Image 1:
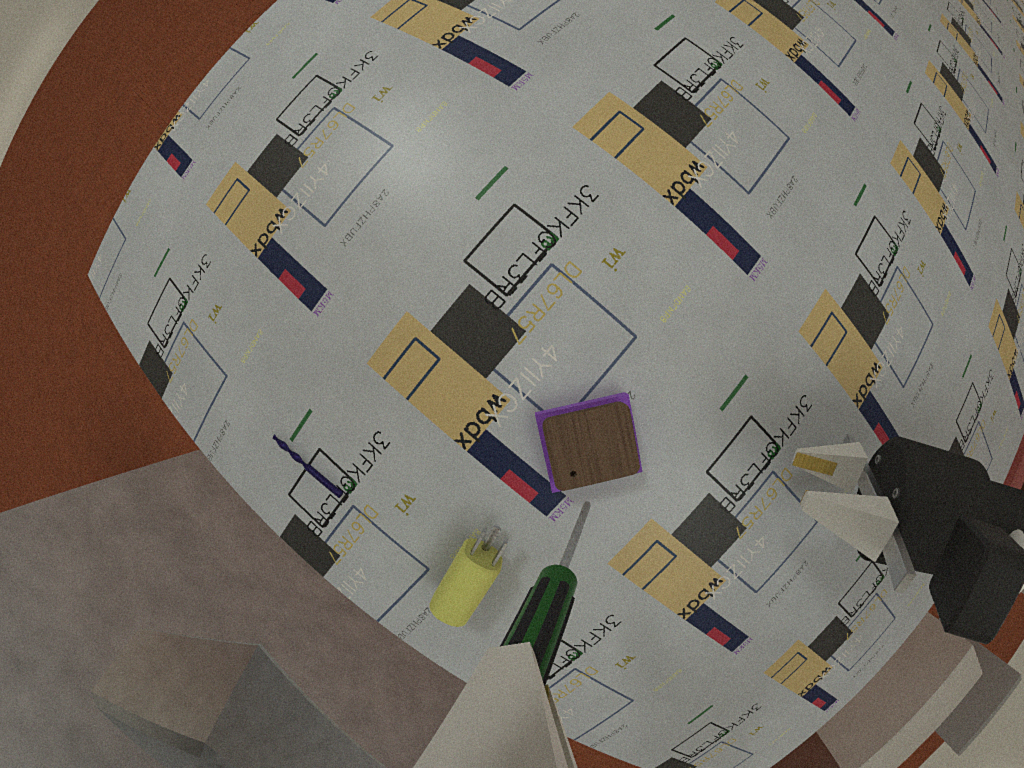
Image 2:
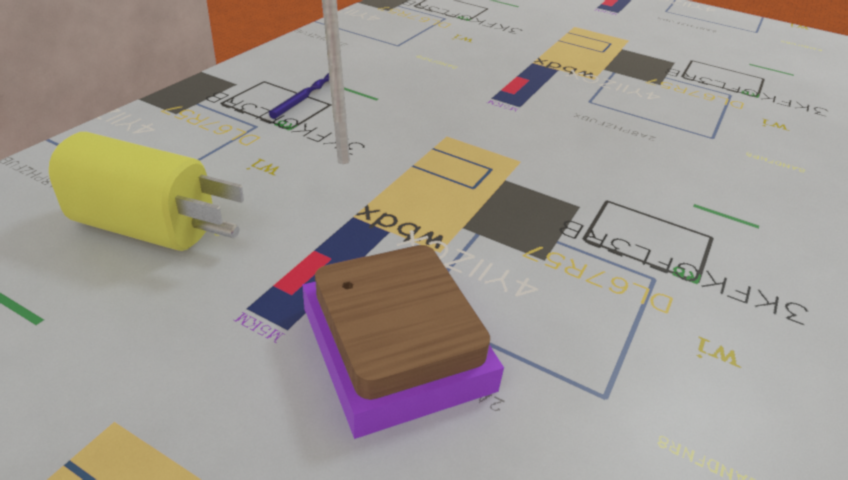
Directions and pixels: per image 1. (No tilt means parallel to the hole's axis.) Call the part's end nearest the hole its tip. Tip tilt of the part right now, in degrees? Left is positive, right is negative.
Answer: -15°

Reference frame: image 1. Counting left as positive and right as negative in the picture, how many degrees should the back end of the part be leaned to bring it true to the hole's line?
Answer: -15°

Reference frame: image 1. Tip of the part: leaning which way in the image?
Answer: Right

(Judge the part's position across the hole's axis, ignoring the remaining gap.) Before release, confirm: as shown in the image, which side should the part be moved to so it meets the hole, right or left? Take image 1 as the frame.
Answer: Left

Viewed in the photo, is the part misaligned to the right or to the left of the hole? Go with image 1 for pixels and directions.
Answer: Right

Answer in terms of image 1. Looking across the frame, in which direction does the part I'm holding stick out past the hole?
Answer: To the right.

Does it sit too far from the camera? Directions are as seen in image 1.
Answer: Yes.
